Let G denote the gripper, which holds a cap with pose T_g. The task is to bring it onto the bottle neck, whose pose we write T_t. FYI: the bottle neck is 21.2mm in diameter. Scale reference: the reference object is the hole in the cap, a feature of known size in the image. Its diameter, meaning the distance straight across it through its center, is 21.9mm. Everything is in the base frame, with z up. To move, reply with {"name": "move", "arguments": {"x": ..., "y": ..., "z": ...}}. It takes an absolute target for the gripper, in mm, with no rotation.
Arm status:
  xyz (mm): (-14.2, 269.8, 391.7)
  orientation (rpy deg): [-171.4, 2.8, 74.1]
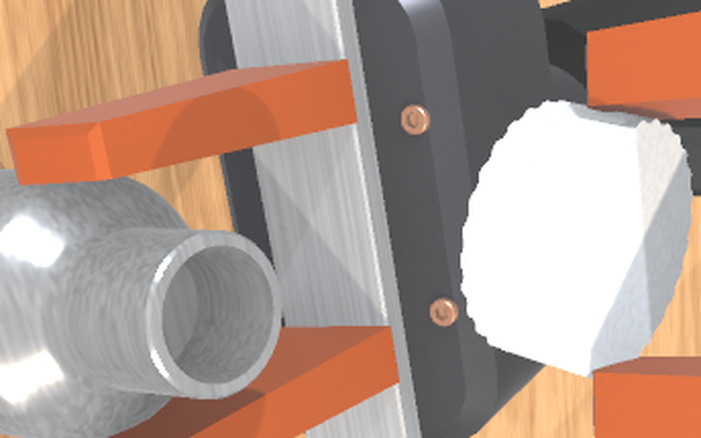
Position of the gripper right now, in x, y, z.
(-14.2, 269.8, 391.7)
